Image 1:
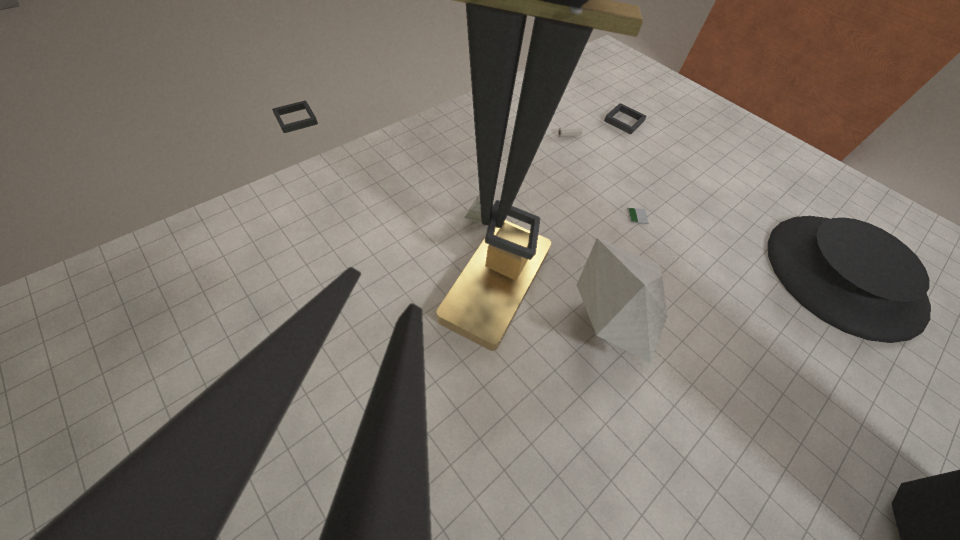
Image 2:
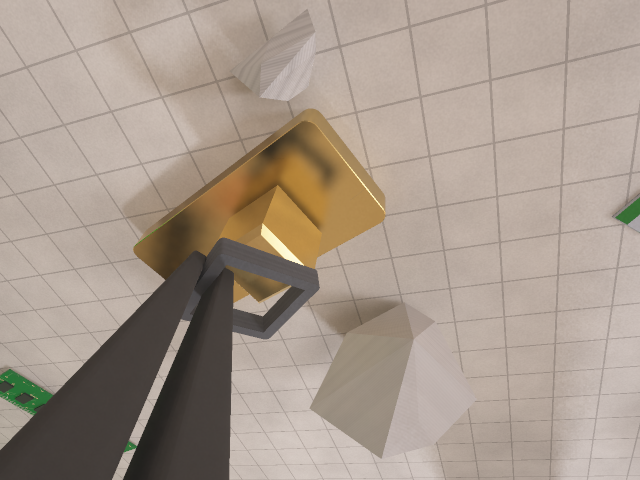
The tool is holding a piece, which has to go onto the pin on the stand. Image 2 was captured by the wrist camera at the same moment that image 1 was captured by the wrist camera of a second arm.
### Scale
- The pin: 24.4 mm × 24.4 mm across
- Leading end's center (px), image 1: [511, 232]
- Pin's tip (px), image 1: [512, 239]
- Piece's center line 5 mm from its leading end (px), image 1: [514, 228]
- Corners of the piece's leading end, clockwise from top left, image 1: [492, 205], [536, 222], [531, 260], [483, 243]
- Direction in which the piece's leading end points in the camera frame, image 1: [-0.34, 0.48, 0.81]
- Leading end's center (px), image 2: [246, 285]
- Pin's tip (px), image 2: [259, 270]
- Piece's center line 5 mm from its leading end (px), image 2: [246, 298]
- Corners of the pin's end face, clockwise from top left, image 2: [215, 263], [260, 234], [304, 277], [258, 302]
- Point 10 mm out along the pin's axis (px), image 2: [251, 292]
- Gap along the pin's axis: 7.6 mm
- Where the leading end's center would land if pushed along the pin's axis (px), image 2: [253, 269]
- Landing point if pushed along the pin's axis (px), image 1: [509, 239]
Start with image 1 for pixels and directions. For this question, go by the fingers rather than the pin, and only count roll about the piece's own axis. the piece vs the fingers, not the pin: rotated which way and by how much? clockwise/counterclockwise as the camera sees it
counterclockwise, 3°
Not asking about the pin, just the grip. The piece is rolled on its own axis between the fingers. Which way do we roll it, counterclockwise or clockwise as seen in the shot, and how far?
Clockwise, 3°
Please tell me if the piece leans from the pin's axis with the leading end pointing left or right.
Left
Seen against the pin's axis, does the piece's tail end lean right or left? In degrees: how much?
Right, 16°
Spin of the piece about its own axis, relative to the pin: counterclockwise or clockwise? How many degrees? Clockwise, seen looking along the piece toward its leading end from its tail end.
Counterclockwise, 17°
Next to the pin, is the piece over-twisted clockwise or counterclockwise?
counterclockwise
